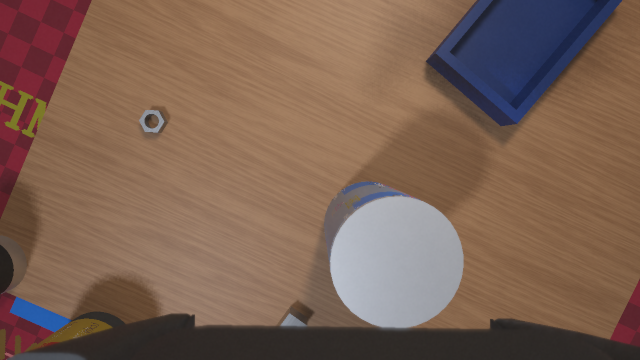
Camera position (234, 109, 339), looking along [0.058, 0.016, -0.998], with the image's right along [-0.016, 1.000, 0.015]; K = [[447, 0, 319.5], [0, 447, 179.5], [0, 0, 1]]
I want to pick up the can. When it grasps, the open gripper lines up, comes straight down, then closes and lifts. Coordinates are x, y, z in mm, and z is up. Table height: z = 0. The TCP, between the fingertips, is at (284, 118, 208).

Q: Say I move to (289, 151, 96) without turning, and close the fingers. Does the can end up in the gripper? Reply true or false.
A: true
